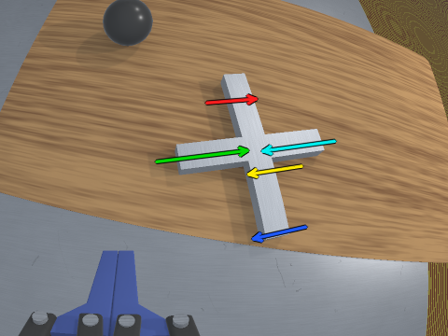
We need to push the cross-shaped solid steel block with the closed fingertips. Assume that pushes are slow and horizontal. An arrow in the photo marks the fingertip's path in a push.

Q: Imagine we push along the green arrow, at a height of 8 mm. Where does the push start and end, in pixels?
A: From [156, 161] to [247, 150]

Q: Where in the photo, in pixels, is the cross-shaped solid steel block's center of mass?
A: [254, 150]

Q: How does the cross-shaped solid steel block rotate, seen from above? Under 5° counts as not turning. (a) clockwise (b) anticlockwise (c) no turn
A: c
